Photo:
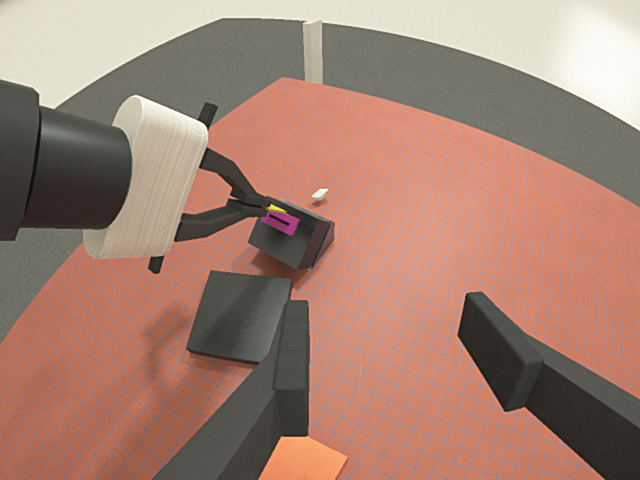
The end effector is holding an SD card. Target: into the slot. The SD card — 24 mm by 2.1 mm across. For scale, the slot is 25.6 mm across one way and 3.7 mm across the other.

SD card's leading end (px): (276, 208)
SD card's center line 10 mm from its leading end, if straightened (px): (271, 206)
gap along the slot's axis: 8 mm
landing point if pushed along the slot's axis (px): (280, 209)
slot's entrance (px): (278, 219)
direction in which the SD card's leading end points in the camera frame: [0.36, 0.00, 0.93]
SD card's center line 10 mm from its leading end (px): (271, 207)

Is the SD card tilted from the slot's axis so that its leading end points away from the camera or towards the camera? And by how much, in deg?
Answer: 0°
